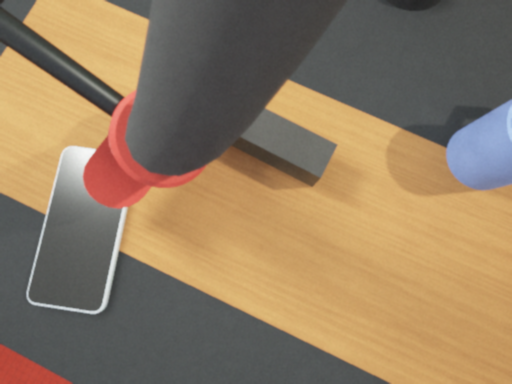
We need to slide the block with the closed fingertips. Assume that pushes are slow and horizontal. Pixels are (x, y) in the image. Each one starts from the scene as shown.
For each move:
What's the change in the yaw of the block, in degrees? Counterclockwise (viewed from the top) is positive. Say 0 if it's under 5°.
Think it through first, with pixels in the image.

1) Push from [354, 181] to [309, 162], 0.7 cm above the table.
Center of mass: [276, 142]
The line of the push goes through the center of mass.
That leaves almost no lever to turn it.
Answer: 0

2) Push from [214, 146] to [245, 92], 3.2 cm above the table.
Center of mass: [276, 142]
Looking along the push, its line passes 5.0 cm left of the center of mass.
Pushing on the left turns it clockwise.
Answer: -44
